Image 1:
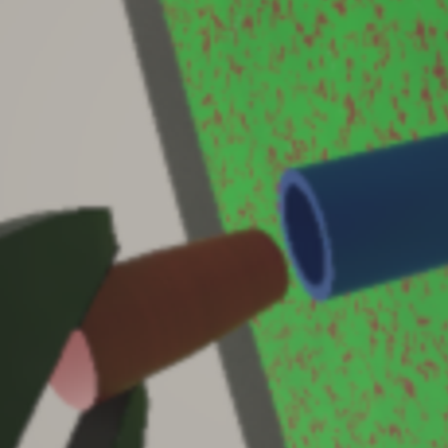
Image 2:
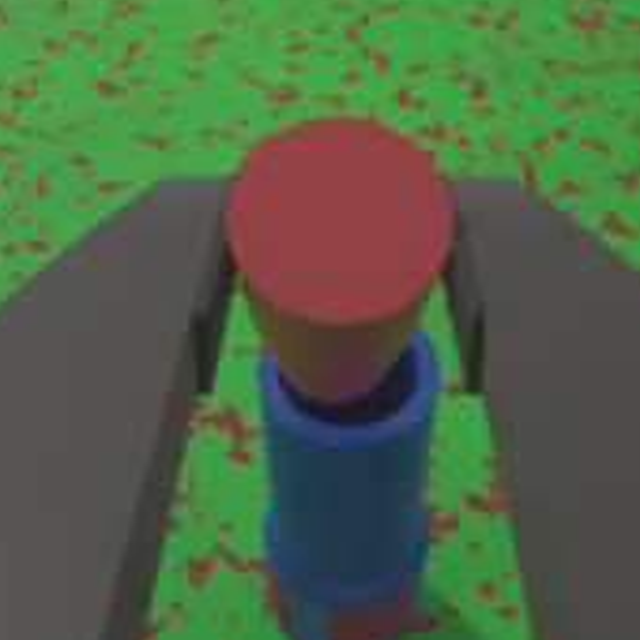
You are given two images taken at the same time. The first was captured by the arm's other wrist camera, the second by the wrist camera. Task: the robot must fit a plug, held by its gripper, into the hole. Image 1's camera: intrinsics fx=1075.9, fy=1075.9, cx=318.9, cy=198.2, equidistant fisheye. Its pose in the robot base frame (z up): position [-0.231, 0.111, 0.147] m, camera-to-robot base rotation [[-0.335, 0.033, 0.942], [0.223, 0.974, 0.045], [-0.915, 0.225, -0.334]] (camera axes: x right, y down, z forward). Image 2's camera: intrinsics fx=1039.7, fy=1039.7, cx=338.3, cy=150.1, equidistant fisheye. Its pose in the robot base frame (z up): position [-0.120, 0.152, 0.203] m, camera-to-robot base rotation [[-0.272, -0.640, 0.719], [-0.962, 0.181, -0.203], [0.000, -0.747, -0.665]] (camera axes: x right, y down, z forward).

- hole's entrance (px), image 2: (348, 368)
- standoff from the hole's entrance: 10.5 mm
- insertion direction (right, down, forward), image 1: [0.92, -0.23, 0.33]
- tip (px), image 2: (333, 347)
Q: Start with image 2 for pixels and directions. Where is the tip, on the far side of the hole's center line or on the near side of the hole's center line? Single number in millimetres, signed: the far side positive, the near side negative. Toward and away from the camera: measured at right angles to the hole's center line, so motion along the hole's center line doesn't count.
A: -4.2
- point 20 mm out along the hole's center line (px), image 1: (205, 260)
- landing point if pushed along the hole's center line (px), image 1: (313, 252)
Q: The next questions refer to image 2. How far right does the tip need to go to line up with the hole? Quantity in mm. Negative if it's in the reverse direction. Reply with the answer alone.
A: 2.1
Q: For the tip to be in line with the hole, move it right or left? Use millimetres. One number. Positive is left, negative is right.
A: -2.1
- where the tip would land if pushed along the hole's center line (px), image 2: (333, 392)
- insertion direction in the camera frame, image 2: [0.00, 0.75, 0.67]
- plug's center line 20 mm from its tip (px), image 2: (335, 299)
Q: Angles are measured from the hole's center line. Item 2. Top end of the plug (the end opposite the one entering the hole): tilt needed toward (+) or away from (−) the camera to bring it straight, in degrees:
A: -21°
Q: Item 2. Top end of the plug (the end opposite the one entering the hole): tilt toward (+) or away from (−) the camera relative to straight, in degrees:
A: 21°
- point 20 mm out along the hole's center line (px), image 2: (349, 276)
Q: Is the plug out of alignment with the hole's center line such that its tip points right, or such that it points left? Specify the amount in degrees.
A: left, 1 degree
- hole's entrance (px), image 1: (304, 235)
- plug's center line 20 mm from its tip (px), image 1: (177, 301)
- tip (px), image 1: (262, 265)
